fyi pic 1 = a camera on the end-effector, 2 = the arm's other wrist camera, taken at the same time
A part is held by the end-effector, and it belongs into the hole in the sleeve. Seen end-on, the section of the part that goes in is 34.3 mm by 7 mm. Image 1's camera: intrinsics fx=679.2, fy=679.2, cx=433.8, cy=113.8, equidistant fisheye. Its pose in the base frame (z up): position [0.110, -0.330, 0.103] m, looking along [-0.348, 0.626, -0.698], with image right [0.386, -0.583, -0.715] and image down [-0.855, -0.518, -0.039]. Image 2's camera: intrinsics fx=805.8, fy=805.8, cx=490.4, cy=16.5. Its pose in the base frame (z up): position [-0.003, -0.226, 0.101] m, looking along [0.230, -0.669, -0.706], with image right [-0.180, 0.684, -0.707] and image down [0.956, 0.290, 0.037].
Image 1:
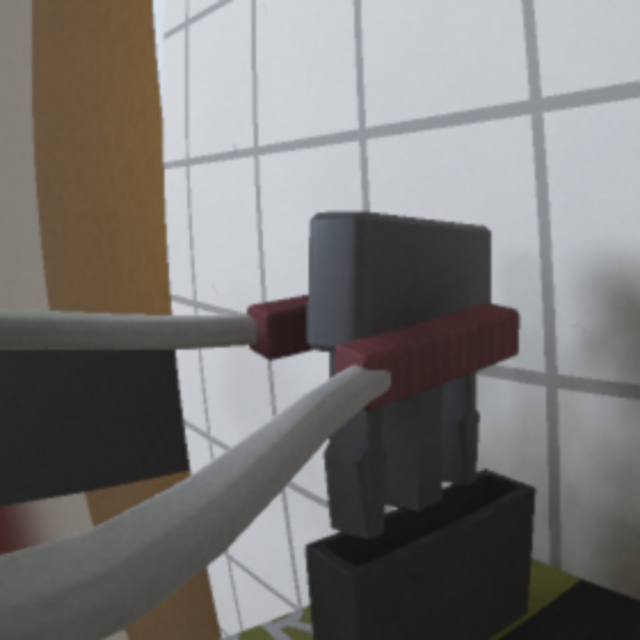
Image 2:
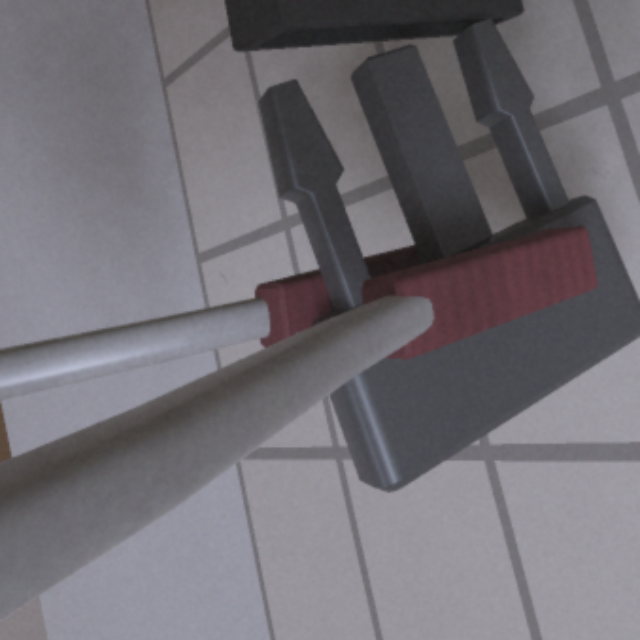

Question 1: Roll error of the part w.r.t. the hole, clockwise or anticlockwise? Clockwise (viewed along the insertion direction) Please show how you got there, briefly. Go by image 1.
Across its leading end, its midline runs from (391,499) to (430,507)
Matched to the hole, that would run from (395,497) to (426,508)
So it's rolled about 16° anticlockwise
Answer: Anticlockwise
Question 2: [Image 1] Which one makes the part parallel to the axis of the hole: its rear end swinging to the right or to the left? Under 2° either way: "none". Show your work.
Leading end at (410,503)
30 mm back along its center line: (411,312)
If it were straight, that would be at (409,317)
The difference has a component of 1.5 px to the right
At about 6.95 px/mm, that's 1.5 / 6.95 = 0.2 mm
Its rear end leans asin(0.2 / 30) = 0° that way
Answer: none
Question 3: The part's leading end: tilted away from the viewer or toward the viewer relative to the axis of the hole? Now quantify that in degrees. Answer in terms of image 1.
Toward, 10°
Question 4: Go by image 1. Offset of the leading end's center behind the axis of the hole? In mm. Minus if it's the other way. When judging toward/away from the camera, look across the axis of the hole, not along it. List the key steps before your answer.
Image 1: leading end at (410,503), hole at (429,516)
Image 2: leading end at (381,57), hole at (393,31)
Let g be the gap along the axis, d the offset away from image 1's camera, and s the offset to the right in image 1
s ≈ -2.8 mm
In image 1 it looks 2.1 mm out along the axis: 0.86 g + 0.51 d + 0.01 s = 2.1
In image 2 it looks -2.1 mm across the axis (right is positive): 0.99 d + 0.14 s = -2.1
Solving: g = 3.5 mm, d = -1.7 mm
Answer: -1.7
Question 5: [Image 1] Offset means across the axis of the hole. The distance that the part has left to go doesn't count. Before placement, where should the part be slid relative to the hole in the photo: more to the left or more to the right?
It should be slid more to the right.
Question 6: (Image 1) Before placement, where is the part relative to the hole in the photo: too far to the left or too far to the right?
It's too far to the left.
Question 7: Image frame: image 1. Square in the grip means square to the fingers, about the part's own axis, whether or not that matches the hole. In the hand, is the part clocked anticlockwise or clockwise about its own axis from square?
Anticlockwise
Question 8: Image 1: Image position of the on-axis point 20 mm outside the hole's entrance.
(429,401)
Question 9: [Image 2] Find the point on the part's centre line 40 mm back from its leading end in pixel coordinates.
(505,370)
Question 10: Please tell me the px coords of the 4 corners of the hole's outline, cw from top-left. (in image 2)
(254,48), (288,29), (507,17), (471,32)
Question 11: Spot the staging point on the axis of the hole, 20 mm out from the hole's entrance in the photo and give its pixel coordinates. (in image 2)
(425,185)
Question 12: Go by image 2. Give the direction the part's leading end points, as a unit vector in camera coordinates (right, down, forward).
[-0.39, -0.91, 0.17]
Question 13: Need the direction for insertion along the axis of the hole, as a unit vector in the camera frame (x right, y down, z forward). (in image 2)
[-0.23, -0.96, 0.18]
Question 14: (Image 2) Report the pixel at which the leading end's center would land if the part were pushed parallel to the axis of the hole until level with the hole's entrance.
(375,31)
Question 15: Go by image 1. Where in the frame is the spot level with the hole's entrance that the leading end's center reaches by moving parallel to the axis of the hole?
(411,521)
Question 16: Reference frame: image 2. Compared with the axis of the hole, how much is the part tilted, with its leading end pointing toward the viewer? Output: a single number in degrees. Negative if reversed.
-1
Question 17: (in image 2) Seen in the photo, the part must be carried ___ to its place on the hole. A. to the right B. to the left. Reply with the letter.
A
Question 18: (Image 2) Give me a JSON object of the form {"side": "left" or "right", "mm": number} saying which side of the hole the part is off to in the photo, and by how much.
{"side": "left", "mm": 2.1}
